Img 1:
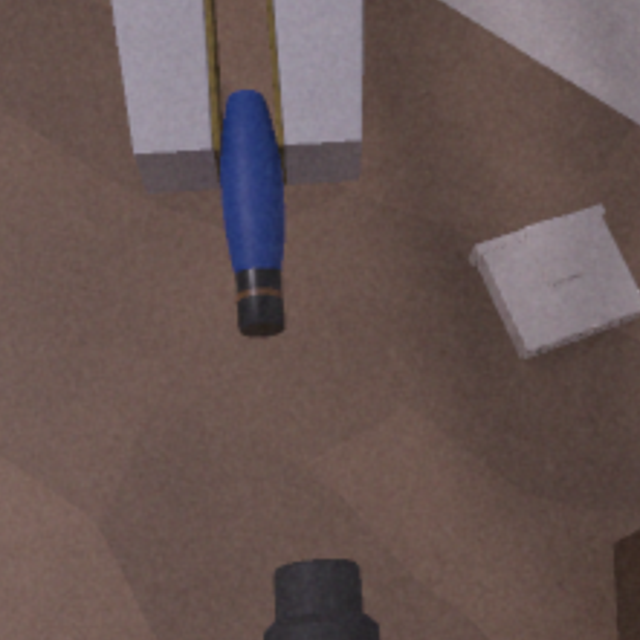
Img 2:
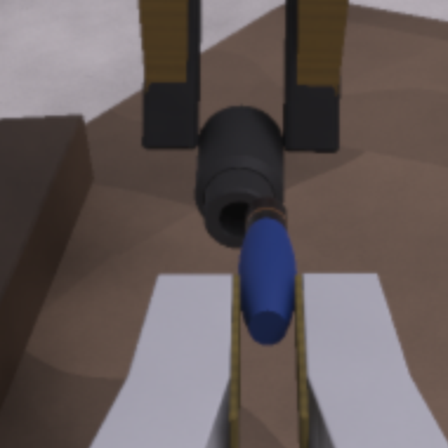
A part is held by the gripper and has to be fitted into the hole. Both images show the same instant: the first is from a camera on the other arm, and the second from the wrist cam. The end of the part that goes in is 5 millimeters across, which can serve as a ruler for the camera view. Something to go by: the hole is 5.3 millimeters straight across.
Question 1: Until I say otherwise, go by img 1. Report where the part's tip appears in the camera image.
(262, 330)
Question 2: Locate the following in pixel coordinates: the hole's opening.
(316, 566)
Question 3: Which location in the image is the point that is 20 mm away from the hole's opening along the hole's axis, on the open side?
(304, 397)
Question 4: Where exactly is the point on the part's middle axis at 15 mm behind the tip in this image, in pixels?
(253, 201)
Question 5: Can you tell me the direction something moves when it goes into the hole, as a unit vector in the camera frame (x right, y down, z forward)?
[0.09, 0.94, -0.32]
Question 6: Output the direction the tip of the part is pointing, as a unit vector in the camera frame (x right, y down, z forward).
[0.09, 0.96, -0.27]
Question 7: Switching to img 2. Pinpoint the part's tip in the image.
(266, 214)
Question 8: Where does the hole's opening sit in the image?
(238, 220)
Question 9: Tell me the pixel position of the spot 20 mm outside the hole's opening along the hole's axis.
(236, 298)
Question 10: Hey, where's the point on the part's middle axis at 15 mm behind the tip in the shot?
(267, 272)
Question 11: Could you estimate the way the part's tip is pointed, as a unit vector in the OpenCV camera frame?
[0.01, -0.34, 0.94]
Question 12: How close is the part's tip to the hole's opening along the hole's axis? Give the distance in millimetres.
23.1 mm
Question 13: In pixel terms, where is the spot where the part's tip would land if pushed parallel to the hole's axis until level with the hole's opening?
(266, 129)
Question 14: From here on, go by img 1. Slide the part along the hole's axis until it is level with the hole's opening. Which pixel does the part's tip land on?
(275, 545)
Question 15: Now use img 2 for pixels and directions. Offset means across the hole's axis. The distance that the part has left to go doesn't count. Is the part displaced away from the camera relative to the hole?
No
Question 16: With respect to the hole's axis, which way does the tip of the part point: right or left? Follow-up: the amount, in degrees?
0.3 degrees left
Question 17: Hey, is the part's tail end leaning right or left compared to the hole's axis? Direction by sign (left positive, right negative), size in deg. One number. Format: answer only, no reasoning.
-0.3
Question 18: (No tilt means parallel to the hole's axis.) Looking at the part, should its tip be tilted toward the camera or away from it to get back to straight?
toward
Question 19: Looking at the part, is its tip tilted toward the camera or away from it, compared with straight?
away
